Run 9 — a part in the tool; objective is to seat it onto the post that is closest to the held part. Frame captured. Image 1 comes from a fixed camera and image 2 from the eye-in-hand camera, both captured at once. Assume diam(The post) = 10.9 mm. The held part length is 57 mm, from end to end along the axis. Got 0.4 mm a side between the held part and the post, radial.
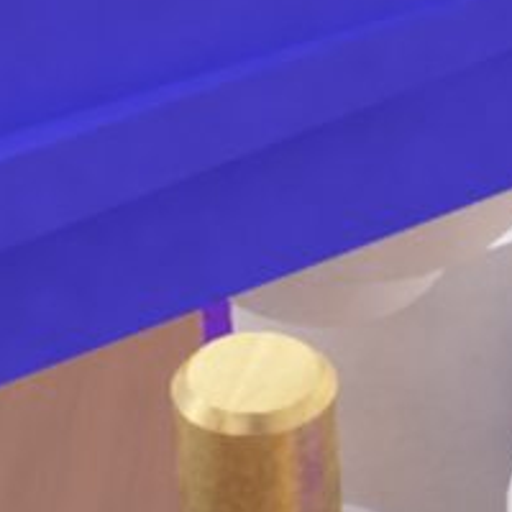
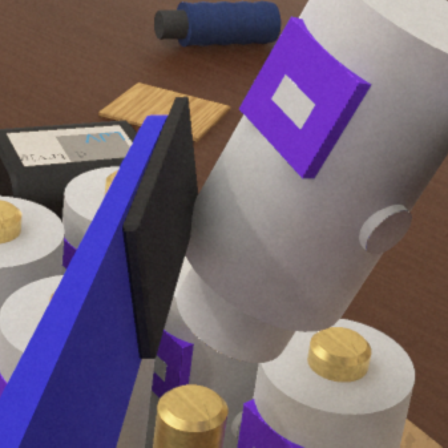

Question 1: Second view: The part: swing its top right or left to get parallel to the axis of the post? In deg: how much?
20° left
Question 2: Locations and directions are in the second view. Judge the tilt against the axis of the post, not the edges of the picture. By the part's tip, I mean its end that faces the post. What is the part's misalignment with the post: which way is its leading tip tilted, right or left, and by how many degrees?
Left, 20 degrees
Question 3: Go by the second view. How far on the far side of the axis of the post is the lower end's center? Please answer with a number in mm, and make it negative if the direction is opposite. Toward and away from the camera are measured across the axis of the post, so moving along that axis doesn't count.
2.6
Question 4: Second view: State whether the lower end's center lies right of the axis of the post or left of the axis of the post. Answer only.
Right
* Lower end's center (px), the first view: [309, 210]
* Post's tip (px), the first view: [253, 371]
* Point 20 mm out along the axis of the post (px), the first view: [237, 116]
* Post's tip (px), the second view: [193, 402]
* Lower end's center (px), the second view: [230, 320]
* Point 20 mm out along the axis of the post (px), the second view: [208, 293]
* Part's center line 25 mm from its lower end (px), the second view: [308, 192]
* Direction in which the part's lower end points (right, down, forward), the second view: [-0.49, 0.81, 0.33]
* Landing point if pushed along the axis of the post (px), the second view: [220, 395]
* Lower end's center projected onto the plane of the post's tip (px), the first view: [317, 388]
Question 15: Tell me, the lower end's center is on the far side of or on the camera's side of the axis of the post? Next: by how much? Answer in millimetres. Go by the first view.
2.2 mm to the camera's side
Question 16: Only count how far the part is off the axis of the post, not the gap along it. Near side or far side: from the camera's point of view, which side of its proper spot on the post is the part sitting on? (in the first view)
Near side
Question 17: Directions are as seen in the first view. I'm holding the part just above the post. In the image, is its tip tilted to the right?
No
